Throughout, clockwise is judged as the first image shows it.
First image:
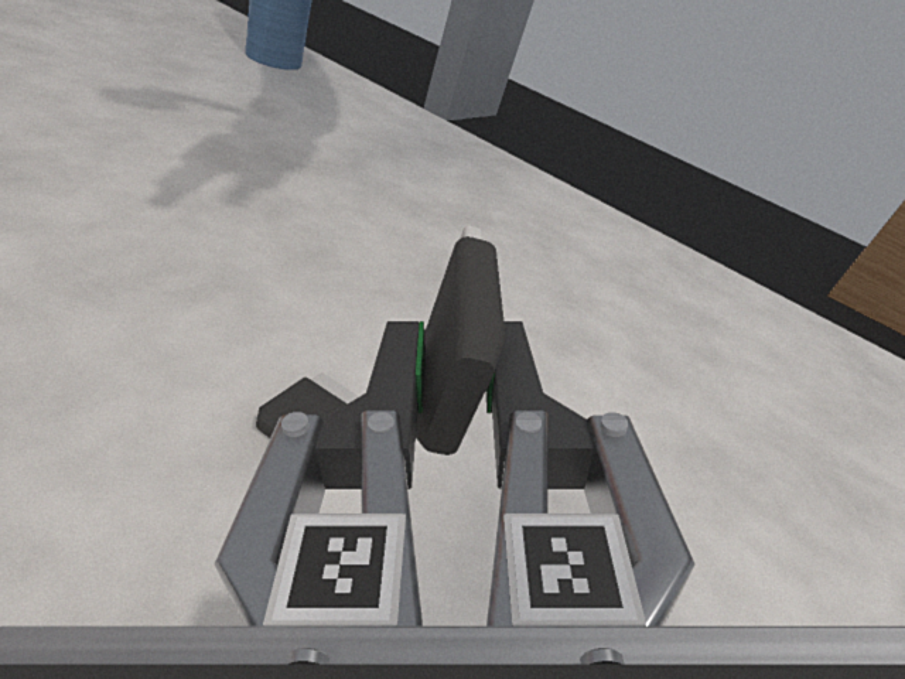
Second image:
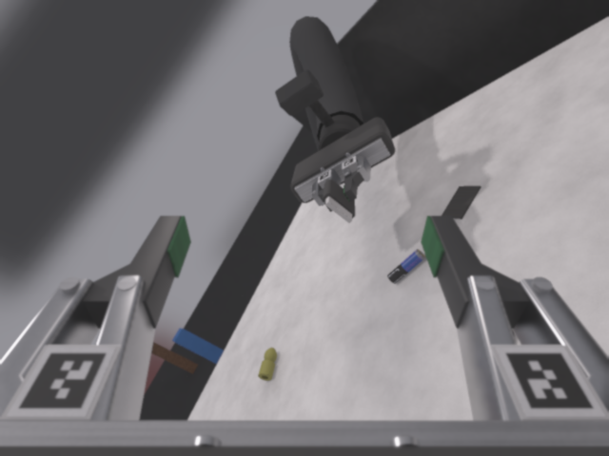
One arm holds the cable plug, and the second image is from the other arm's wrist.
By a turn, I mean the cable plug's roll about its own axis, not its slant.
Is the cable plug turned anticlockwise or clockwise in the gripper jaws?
clockwise
